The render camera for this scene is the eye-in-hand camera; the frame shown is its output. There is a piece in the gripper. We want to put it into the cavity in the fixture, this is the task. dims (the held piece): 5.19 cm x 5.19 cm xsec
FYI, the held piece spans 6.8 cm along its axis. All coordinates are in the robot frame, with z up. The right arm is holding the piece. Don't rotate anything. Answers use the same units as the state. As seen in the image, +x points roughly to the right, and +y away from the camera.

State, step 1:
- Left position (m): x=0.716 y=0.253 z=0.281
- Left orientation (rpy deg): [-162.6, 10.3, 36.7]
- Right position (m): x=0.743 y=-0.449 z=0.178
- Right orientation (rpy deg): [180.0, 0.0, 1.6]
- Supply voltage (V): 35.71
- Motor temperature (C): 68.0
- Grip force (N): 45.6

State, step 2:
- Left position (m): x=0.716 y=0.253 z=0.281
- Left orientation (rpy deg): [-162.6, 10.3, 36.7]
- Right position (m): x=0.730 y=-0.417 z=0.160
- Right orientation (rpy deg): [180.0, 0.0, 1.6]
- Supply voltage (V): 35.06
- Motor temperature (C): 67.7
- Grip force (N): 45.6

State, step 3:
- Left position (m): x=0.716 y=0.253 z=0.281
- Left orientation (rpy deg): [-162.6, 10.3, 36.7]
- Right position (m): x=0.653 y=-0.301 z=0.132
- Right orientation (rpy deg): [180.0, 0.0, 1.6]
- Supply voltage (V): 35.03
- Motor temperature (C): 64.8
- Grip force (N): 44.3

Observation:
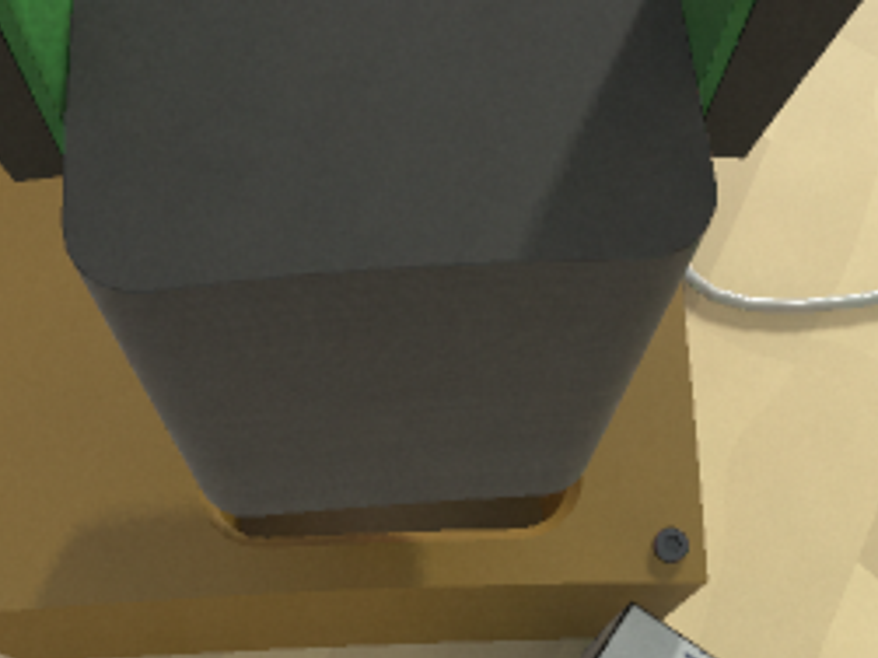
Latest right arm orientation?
[180.0, 0.0, 1.6]

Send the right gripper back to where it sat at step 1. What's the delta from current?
x=0.090 y=-0.148 z=0.046

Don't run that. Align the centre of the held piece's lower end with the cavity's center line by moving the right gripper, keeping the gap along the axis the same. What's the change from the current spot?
x=0.000 y=0.003 z=0.000
